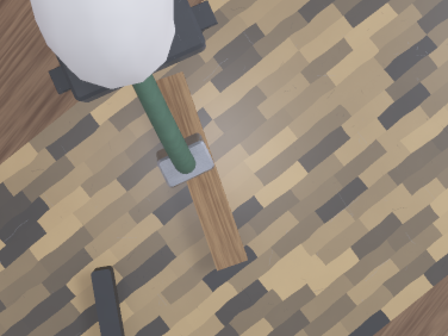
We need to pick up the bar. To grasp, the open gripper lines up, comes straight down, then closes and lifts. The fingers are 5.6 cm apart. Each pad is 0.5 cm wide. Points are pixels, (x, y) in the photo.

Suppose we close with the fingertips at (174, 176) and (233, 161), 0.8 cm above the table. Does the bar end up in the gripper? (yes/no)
yes
